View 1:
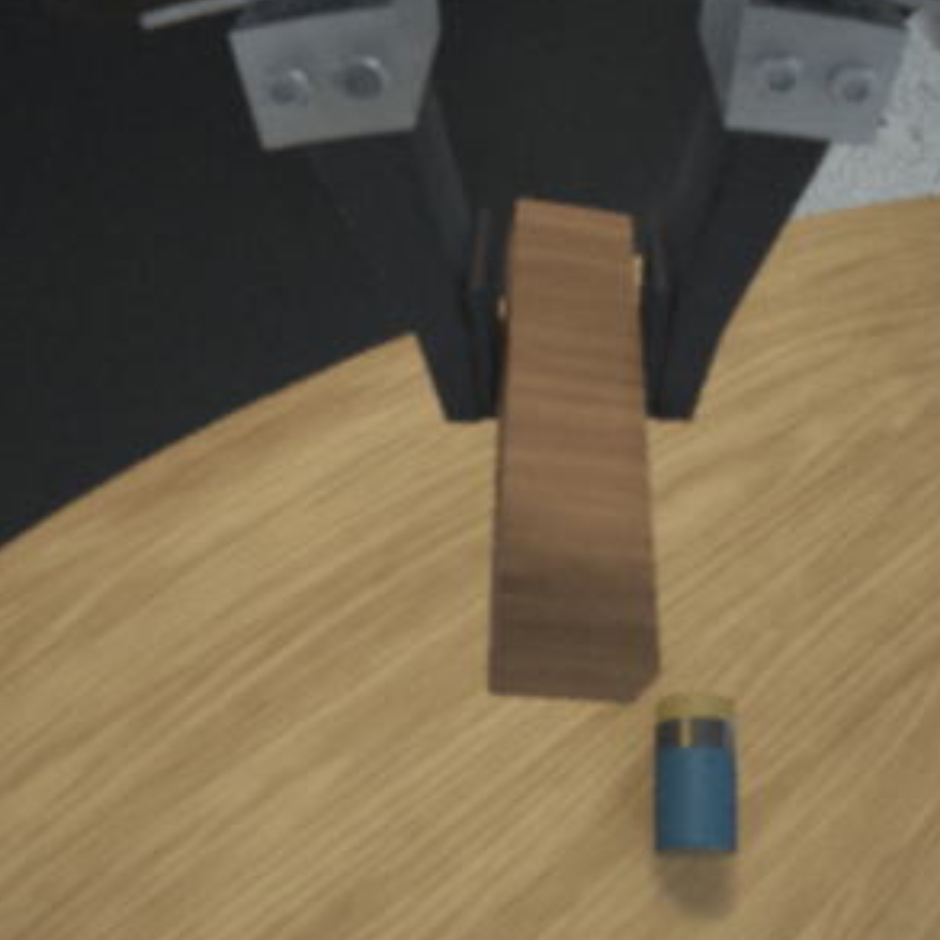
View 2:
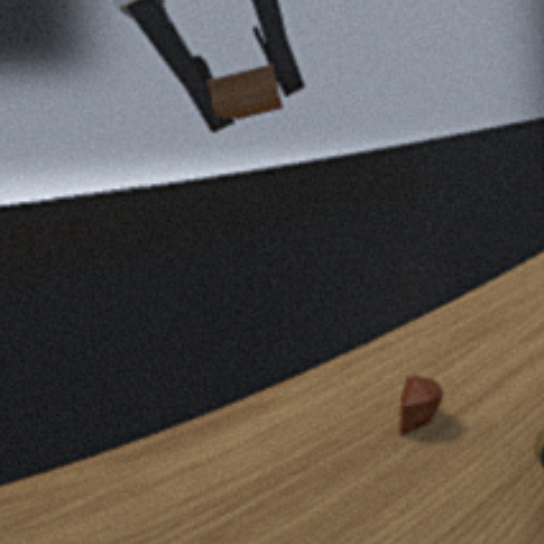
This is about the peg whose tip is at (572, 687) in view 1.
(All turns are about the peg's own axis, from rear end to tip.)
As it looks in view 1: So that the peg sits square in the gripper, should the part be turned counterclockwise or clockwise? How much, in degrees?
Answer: Counterclockwise, 12.3°
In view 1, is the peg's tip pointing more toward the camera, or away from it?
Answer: Toward
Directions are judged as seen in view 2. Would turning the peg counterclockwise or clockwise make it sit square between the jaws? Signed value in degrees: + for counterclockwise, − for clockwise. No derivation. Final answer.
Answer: 12.3
